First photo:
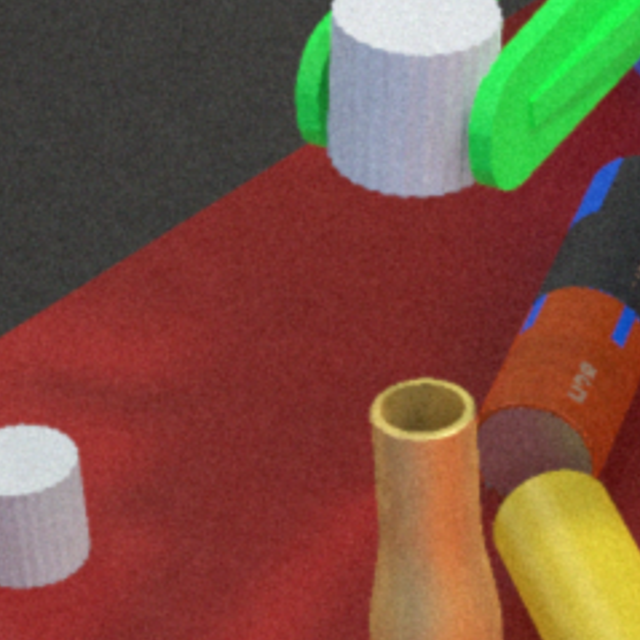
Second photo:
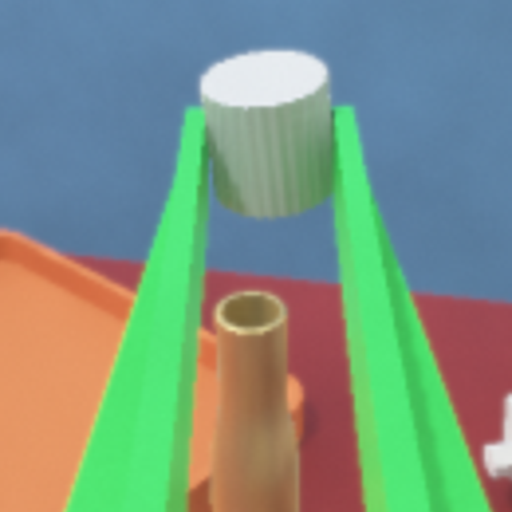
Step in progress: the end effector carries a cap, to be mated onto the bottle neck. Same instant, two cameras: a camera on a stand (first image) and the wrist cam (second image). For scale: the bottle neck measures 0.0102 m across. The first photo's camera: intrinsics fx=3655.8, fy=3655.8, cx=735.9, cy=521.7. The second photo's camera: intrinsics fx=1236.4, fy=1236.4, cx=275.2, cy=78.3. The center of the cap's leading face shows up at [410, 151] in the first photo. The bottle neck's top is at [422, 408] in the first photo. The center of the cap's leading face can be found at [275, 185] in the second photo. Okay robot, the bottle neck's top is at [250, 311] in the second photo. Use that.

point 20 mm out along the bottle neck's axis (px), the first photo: [412, 236]
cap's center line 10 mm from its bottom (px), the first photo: [414, 61]
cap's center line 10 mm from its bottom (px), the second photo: [267, 116]
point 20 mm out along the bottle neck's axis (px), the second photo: [247, 187]
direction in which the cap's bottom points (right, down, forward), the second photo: [0.10, 0.90, 0.43]
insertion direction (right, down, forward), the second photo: [0.01, 0.92, 0.40]
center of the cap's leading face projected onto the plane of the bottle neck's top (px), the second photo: [277, 341]
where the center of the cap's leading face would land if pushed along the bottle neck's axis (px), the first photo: [423, 359]
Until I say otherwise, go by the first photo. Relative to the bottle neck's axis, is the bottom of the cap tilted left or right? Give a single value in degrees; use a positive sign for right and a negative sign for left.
-5.1
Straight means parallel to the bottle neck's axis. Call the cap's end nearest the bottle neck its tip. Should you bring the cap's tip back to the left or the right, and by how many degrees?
The right, 5.1°
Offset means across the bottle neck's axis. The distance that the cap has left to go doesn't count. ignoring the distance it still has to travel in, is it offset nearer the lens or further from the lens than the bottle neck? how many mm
further from the lens, 8 mm
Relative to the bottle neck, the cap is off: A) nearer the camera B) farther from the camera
B
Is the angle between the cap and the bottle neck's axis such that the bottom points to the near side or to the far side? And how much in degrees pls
0.8° to the far side
